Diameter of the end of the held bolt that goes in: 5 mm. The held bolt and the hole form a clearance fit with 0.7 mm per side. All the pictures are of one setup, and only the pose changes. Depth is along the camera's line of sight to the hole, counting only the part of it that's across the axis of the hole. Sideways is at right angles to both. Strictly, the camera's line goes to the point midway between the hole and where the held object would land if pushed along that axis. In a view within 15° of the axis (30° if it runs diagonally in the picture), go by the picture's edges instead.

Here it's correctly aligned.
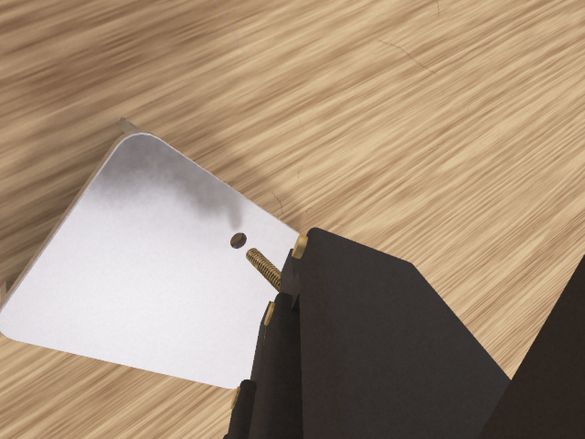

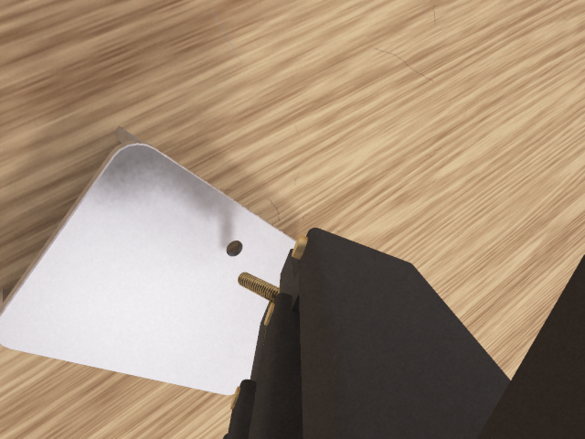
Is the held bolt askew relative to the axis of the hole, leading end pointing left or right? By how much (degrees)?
left, 13°
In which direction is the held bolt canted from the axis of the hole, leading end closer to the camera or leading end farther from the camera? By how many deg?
farther, 8°
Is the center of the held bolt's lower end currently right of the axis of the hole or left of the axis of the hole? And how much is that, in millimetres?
left, 4.8 mm
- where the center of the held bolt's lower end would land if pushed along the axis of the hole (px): (229, 262)

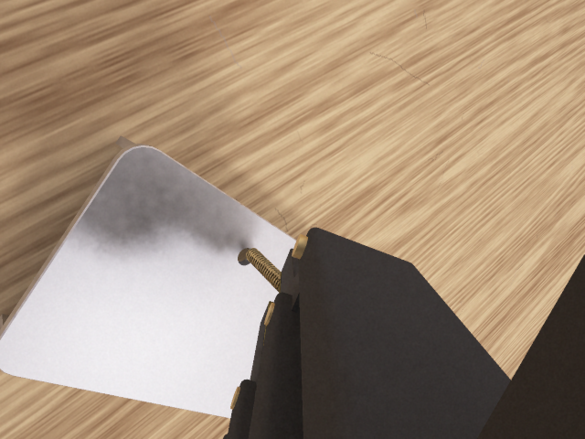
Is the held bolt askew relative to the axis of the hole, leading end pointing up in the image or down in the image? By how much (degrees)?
up, 6°
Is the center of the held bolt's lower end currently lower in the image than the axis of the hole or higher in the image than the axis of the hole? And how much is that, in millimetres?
higher, 2.0 mm
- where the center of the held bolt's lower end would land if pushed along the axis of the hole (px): (248, 251)

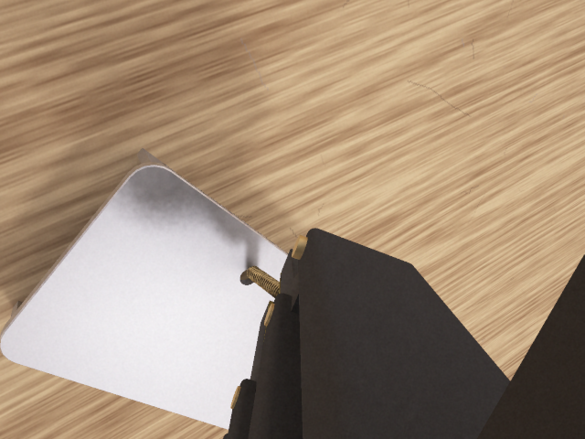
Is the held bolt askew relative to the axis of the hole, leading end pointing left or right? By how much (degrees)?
left, 9°
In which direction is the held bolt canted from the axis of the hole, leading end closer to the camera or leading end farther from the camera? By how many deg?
farther, 6°
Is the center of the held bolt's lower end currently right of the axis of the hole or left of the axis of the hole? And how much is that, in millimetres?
right, 2.2 mm
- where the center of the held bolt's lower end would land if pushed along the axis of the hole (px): (252, 271)

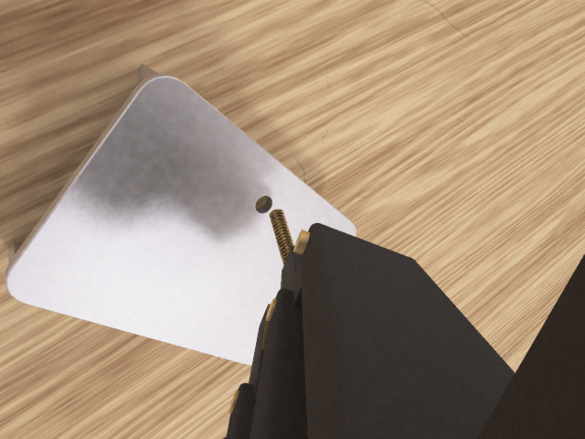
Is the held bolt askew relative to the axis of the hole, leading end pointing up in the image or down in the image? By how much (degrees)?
up, 28°
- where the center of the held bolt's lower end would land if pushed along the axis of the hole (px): (267, 205)

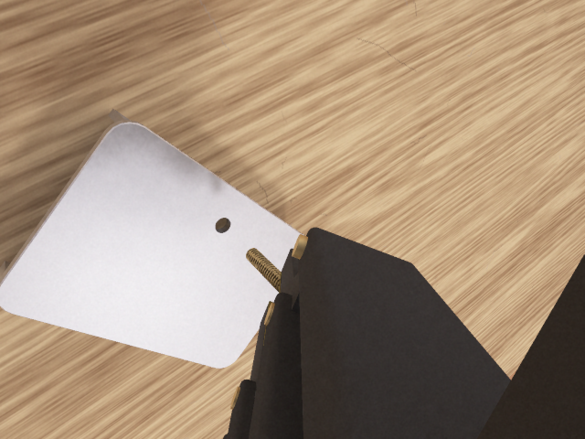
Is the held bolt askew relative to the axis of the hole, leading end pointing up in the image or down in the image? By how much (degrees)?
0°
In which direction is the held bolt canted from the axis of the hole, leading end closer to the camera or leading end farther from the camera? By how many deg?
0°
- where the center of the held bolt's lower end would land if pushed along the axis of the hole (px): (223, 225)

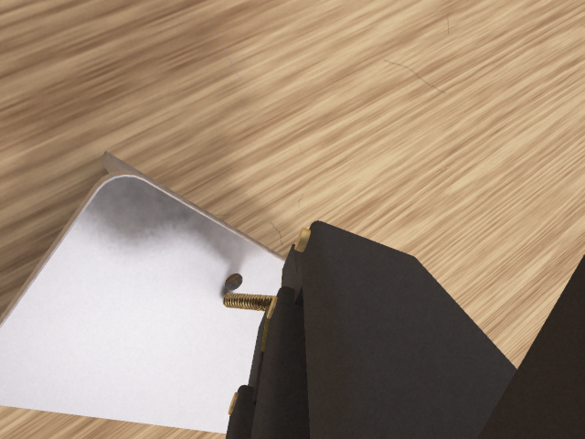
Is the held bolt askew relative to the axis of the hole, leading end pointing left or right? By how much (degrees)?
left, 31°
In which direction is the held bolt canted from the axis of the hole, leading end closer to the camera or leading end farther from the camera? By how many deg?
farther, 8°
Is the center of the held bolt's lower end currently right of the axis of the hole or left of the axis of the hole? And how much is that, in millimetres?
left, 5.2 mm
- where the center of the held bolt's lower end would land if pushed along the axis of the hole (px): (225, 297)

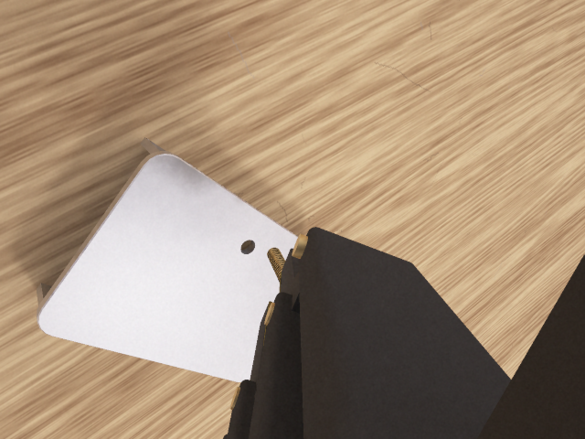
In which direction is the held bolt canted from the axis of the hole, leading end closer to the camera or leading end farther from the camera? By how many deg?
farther, 15°
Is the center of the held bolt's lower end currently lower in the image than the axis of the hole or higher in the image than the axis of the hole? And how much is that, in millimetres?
higher, 4.9 mm
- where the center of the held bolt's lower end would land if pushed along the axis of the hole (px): (247, 229)
